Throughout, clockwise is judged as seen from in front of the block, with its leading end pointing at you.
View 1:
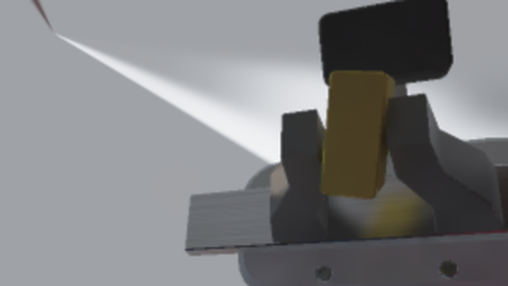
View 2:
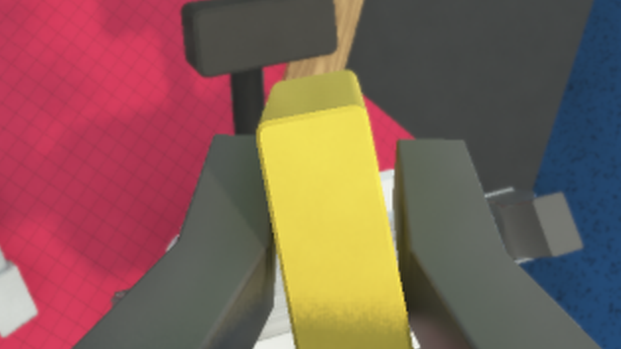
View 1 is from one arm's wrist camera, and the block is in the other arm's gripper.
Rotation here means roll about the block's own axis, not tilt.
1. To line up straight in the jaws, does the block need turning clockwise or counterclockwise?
counterclockwise
